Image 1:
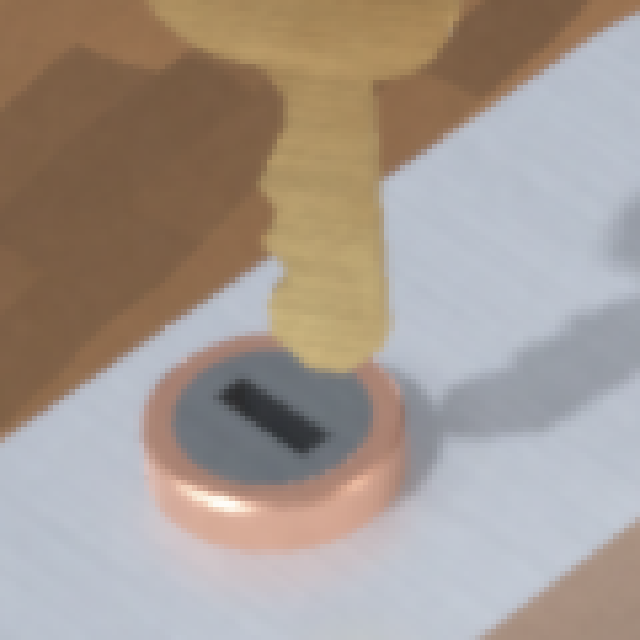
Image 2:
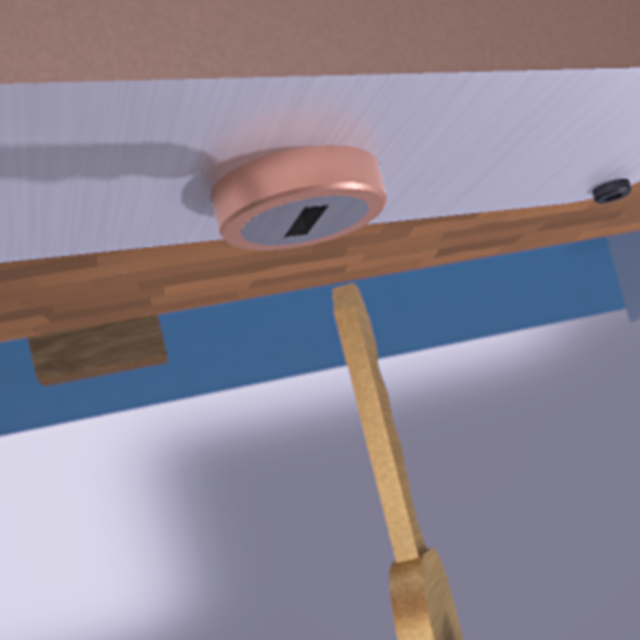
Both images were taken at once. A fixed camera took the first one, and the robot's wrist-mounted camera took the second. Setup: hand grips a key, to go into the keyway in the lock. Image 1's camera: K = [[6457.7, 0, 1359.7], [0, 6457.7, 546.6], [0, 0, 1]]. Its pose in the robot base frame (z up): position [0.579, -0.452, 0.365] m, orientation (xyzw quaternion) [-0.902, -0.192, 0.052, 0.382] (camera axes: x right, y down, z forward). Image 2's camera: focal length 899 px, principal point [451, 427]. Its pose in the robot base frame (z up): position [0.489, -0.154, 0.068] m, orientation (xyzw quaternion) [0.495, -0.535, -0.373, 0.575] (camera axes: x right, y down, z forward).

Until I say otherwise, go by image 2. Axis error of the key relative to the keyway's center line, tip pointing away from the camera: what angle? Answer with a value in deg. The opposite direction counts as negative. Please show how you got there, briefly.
Tip at [345, 288]
30 mm back along its center line: [416, 568]
If it were straight, that would be at [415, 568]
The difference has a component of 0.0 px further from the camera
At about 0.79 px/mm, that's 0.0 / 0.79 = 0.0 mm
Its back end leans asin(0.0 / 30) = 0° that way
Answer: 0

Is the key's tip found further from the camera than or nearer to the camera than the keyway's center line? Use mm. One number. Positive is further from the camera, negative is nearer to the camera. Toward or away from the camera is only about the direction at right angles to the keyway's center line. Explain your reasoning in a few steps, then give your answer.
Image 2: tip at [345, 288], keyway at [305, 221]
Image 1: tip at [331, 360], keyway at [272, 416]
Let g be the gap along the axis, d the offset away from image 2's camera, and s the offset to the right in image 2
s ≈ 2.5 mm
In image 2 it looks 7.5 mm out along the axis: 0.95 g + 0.31 d = 7.5
In image 1 it looks 4.5 mm across the axis (right is positive): -0.88 d - 0.48 s = 4.5
Solving: g = 10.0 mm, d = -6.5 mm
Answer: -6.5

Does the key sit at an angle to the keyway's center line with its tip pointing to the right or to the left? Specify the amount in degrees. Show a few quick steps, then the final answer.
Tip at [345, 288]
30 mm back along its center line: [416, 568]
If it were straight, that would be at [415, 568]
The difference has a component of 0.9 px to the right
At about 9.77 px/mm, that's 0.9 / 9.77 = 0.1 mm
Its back end leans asin(0.1 / 30) = 0° that way
Answer: 0°

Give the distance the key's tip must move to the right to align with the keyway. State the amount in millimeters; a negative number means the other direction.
-2.5

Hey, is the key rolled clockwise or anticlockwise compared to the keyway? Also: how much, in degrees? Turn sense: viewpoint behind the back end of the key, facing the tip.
30° anticlockwise

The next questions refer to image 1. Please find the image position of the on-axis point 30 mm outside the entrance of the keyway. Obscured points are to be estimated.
[245, 105]

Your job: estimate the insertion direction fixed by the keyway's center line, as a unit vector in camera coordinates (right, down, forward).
[-0.05, 0.71, 0.70]

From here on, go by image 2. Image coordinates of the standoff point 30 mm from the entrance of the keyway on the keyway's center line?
[369, 481]

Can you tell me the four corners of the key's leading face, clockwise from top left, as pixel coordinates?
[332, 288], [353, 282], [358, 287], [338, 293]

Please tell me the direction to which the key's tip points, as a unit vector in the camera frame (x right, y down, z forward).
[-0.25, -0.97, 0.06]

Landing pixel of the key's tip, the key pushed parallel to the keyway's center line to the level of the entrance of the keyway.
[323, 197]

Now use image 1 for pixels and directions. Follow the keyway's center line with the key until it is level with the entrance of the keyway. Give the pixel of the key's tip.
[339, 460]
